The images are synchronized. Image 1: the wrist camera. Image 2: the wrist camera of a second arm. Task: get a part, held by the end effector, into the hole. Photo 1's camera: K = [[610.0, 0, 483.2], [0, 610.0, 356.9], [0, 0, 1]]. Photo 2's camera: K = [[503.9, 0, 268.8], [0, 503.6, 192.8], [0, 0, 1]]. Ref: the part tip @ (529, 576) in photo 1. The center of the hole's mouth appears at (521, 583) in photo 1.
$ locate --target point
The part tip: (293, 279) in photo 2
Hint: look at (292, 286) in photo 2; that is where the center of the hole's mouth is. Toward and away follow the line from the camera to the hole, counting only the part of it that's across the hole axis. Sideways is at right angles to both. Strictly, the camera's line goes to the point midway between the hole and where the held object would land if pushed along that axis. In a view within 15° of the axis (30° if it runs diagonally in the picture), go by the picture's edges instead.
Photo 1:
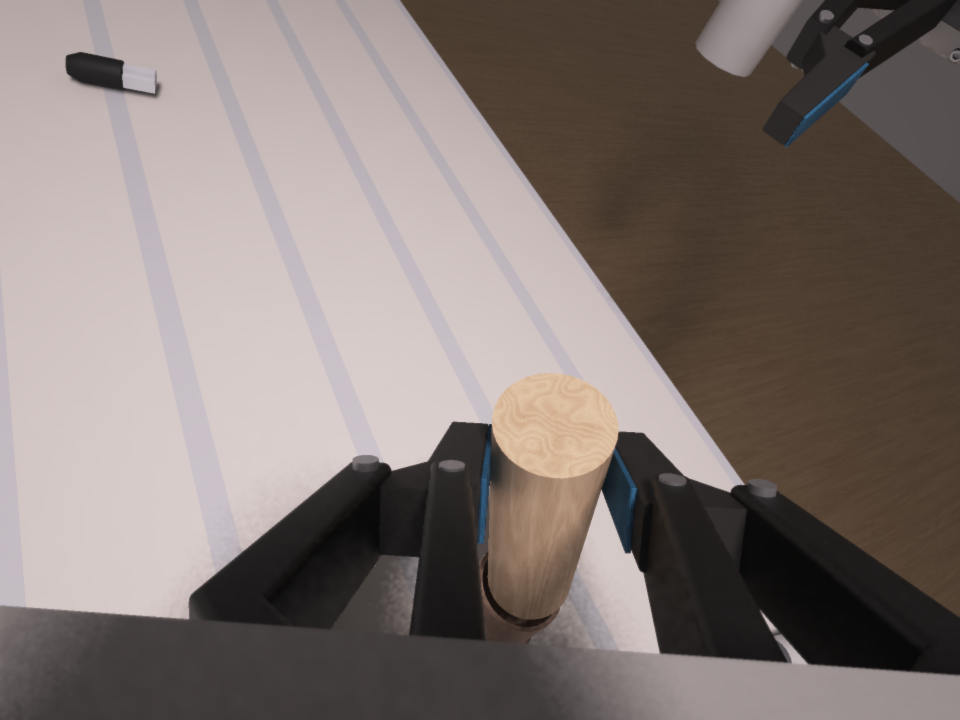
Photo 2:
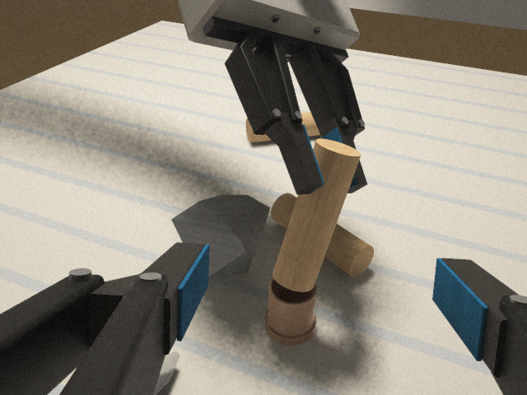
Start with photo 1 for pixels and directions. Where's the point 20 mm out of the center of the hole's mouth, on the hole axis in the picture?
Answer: (547, 560)

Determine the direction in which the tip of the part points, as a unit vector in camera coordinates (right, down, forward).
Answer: [-0.01, 0.65, 0.76]

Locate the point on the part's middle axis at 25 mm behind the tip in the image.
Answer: (534, 542)

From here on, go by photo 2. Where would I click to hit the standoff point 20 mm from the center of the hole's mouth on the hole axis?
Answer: (294, 261)

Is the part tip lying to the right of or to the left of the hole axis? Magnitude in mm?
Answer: 0.0 mm

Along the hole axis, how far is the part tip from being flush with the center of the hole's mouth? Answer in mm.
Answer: 6.2 mm

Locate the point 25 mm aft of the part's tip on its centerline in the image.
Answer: (305, 242)

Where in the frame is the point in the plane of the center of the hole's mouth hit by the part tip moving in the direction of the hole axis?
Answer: (292, 287)

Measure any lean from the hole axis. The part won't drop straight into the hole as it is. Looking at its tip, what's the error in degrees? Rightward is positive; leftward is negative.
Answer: -13°

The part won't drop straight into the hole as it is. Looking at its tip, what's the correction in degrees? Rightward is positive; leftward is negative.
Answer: +13°

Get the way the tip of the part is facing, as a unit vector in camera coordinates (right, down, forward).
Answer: [-0.27, 0.90, 0.34]

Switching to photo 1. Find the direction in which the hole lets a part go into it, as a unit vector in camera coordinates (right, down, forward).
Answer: [-0.34, 0.61, 0.71]

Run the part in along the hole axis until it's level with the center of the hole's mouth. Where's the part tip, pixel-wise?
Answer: (521, 583)

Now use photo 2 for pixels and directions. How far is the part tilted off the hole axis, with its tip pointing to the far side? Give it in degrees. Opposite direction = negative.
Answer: -14

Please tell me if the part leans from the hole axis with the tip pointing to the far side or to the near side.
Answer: Near side
